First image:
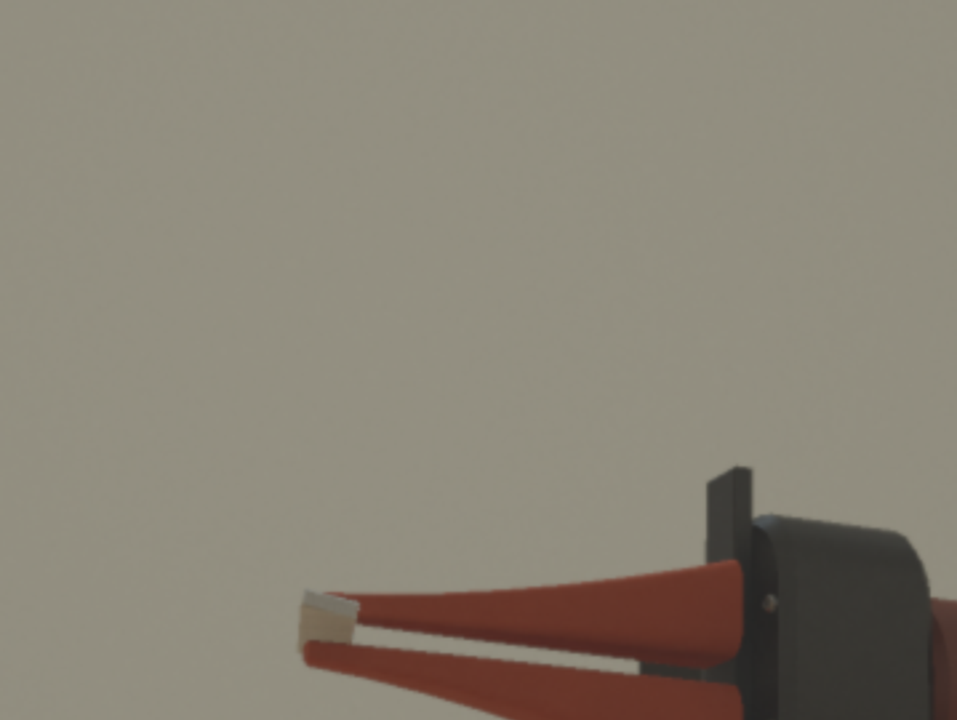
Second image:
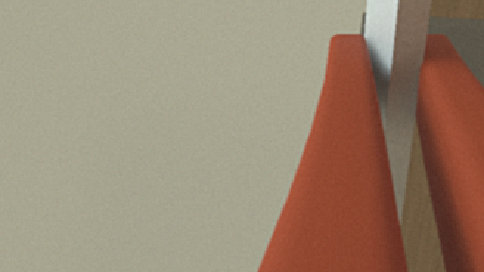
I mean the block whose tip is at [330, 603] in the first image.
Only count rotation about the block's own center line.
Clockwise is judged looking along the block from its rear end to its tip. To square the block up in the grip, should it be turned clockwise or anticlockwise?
Clockwise

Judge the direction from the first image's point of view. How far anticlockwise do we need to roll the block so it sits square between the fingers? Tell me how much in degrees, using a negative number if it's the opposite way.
11.2
